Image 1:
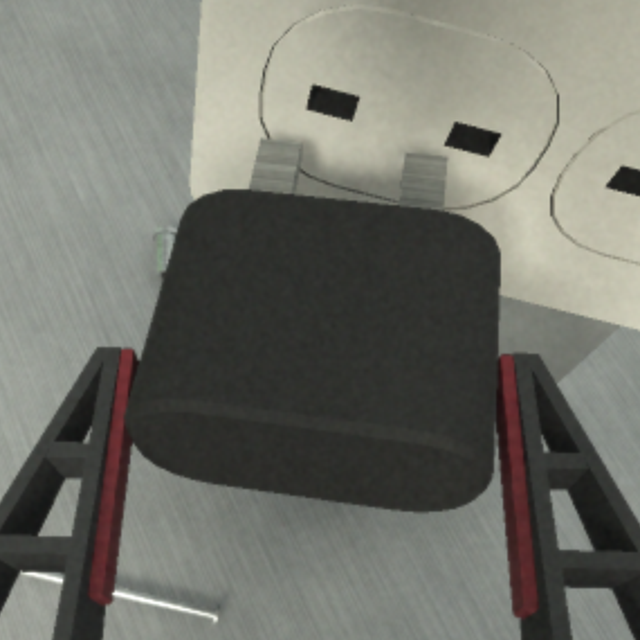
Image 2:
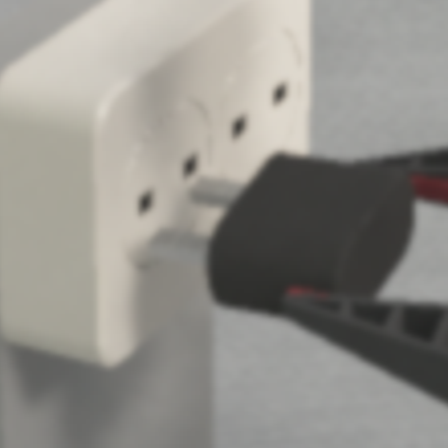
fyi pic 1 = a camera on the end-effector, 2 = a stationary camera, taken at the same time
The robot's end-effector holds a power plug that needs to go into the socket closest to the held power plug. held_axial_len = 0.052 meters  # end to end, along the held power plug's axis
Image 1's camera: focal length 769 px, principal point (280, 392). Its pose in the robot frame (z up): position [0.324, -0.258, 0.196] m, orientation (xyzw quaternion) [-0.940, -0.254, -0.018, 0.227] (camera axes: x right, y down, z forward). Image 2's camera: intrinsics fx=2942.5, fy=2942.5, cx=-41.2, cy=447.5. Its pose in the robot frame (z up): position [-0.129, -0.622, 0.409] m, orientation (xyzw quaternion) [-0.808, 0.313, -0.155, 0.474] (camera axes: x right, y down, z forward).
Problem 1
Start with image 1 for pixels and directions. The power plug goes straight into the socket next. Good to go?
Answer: Not yet. Twist the power plug 10° clockwise, as seen from its tail end. Shift the power plug 6.6 mm to the right and 3.4 mm toward the viewer. Then slide it straight in.
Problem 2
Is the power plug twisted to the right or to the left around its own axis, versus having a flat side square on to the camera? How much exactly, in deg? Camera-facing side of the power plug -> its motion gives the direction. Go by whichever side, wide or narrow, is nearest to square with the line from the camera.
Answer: left, 3°
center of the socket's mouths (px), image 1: (402, 121)
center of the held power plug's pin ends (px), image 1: (352, 154)
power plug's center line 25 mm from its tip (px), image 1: (331, 286)
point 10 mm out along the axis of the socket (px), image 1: (394, 171)
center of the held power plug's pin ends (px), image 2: (173, 214)
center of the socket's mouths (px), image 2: (167, 184)
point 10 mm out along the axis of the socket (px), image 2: (205, 192)
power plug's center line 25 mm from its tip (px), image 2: (270, 231)
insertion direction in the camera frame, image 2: [-0.85, -0.23, 0.47]
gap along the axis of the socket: 4.8 mm
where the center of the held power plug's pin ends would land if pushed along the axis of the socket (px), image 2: (155, 210)
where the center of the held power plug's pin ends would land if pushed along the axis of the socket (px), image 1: (357, 131)
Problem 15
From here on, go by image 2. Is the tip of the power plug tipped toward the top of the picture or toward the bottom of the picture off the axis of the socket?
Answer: down
